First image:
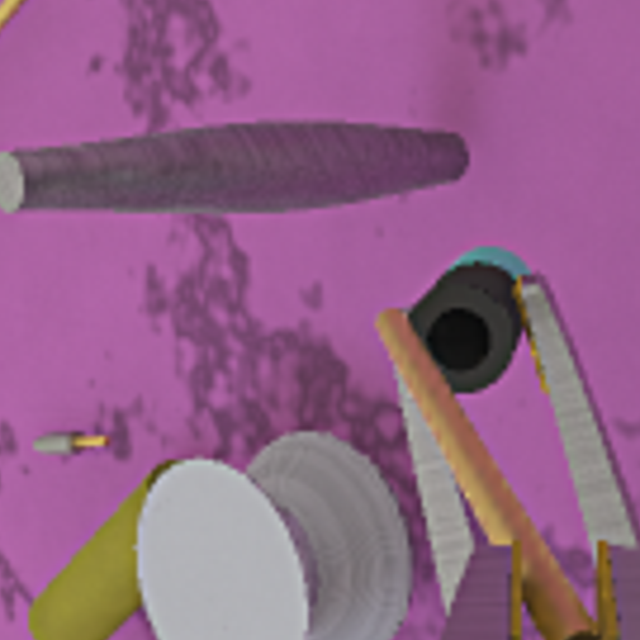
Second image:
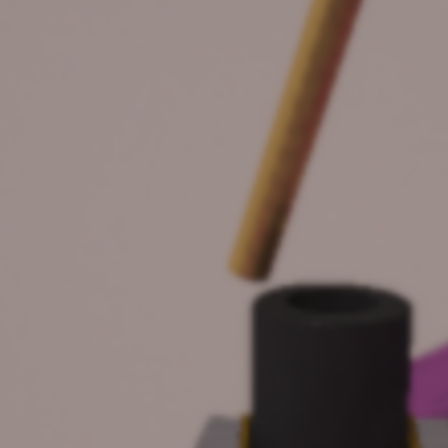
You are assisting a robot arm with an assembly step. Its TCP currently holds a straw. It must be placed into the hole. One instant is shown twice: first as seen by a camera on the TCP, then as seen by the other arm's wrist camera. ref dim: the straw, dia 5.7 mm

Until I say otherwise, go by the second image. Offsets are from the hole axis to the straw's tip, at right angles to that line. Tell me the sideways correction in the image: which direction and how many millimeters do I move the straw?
Right, 10.6 mm

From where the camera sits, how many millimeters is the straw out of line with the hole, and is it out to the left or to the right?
10.6 mm, to the left

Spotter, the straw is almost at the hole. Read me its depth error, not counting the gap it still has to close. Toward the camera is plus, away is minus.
-6.2 mm

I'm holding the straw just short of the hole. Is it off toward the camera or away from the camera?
It's off away from the camera.

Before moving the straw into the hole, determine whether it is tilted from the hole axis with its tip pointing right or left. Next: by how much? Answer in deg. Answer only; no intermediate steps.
left, 16°

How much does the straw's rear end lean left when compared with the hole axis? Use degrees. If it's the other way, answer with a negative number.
-16

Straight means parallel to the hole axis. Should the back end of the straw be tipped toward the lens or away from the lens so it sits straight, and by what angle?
Away from the lens, 13°

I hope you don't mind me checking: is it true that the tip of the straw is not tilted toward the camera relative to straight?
Yes
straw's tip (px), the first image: (391, 323)
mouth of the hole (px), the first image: (459, 340)
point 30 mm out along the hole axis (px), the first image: (437, 374)
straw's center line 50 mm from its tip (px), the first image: (449, 424)
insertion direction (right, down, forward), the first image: [0.09, -0.20, 0.97]
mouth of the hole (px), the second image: (332, 301)
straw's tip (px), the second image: (248, 271)
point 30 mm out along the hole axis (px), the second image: (339, 56)
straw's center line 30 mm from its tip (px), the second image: (319, 54)
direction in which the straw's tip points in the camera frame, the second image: [-0.29, 0.86, 0.41]
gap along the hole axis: 2.1 mm
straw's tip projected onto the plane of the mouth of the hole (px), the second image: (248, 287)
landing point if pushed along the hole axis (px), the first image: (393, 321)

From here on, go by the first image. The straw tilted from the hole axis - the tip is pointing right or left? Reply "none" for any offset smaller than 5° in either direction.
left
